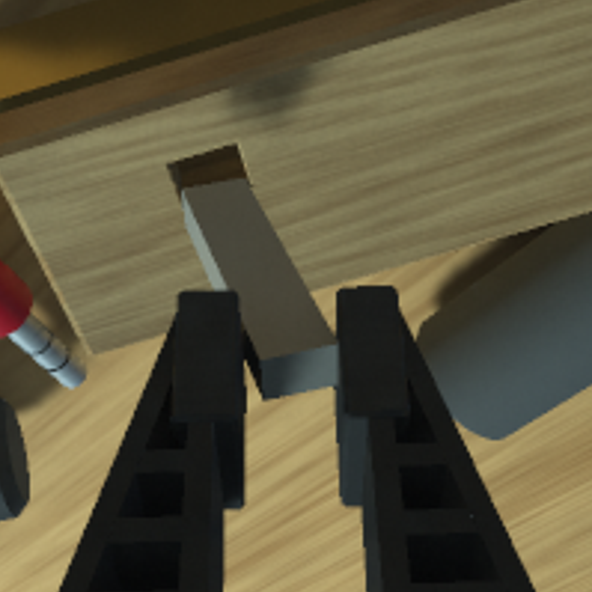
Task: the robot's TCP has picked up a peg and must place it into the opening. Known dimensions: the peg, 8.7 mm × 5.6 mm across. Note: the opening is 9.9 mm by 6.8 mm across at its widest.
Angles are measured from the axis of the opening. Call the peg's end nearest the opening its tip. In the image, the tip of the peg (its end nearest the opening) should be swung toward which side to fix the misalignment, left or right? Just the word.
right
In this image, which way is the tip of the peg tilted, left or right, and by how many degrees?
Left, 9 degrees
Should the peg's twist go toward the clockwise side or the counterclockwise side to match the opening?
counterclockwise
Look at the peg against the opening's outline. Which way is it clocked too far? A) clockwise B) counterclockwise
A
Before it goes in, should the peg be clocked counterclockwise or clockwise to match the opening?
counterclockwise
